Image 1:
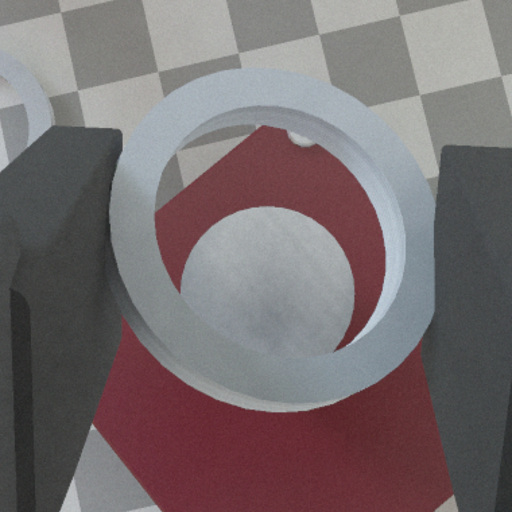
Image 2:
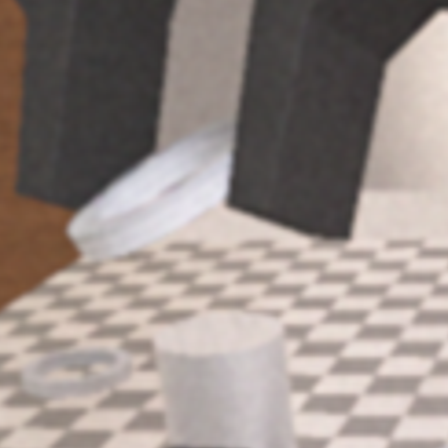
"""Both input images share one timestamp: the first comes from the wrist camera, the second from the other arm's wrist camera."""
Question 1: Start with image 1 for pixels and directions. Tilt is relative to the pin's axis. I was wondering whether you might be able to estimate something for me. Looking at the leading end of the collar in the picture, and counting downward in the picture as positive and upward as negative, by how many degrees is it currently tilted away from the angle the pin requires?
+14°
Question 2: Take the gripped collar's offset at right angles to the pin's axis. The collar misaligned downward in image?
No
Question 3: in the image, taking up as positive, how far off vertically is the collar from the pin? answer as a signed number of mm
+4.4 mm
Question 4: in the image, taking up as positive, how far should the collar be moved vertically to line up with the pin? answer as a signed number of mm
-4.4 mm
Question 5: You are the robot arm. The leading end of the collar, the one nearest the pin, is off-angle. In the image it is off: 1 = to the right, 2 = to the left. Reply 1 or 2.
2
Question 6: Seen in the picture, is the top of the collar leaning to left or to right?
right
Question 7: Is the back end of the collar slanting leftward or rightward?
It slants rightward.
